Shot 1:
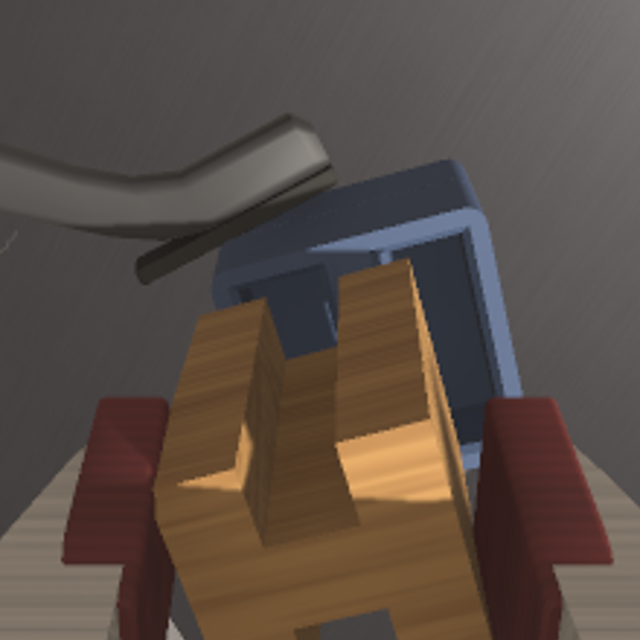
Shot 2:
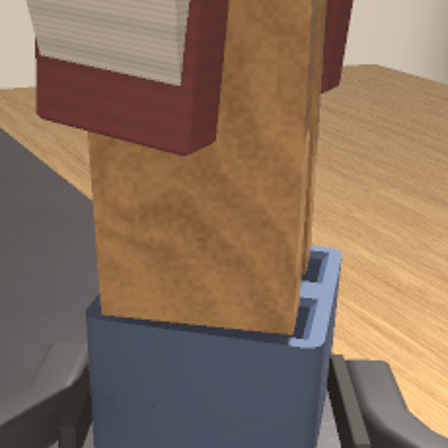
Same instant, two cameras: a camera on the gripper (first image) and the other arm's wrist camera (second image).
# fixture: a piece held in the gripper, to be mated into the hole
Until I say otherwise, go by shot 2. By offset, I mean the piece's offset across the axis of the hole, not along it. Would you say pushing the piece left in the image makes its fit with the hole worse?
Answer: Yes
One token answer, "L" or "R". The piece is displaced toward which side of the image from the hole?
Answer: L
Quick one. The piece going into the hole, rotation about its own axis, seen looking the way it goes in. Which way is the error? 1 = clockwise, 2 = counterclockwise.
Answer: 2
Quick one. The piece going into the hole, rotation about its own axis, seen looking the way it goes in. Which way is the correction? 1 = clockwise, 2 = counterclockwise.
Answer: 1
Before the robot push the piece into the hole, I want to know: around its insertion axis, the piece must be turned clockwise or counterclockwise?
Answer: Clockwise
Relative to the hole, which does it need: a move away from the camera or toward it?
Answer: away
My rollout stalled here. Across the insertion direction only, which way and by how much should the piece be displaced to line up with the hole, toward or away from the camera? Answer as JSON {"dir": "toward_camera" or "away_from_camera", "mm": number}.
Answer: {"dir": "away_from_camera", "mm": 5.4}
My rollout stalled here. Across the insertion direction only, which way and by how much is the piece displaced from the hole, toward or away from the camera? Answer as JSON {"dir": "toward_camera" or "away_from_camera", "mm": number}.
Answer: {"dir": "toward_camera", "mm": 5.4}
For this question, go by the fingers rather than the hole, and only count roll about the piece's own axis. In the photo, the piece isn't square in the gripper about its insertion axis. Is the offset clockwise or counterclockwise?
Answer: Counterclockwise
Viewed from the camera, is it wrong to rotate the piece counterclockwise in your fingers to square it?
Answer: Yes
